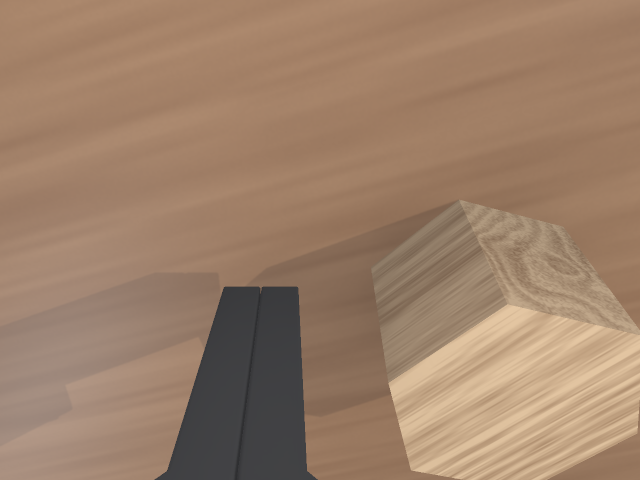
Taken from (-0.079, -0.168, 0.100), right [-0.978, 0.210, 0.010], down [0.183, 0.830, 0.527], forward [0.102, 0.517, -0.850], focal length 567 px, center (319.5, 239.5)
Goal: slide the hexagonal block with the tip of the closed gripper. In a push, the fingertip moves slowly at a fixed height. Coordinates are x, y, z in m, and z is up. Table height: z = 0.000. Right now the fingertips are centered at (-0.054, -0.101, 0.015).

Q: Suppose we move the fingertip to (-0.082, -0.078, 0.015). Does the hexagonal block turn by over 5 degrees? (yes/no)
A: yes

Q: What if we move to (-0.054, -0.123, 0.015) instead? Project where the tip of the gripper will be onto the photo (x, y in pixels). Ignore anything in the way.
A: (230, 223)

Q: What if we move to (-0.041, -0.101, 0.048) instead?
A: (155, 476)

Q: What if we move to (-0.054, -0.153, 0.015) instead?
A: (169, 48)
